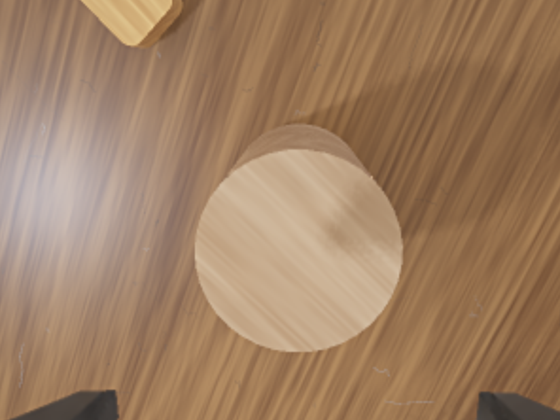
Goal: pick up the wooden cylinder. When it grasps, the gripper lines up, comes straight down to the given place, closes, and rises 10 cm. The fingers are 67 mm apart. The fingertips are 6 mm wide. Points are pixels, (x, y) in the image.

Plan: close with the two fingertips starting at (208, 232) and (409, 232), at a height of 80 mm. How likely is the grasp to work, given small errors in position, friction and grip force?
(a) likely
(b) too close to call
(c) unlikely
b
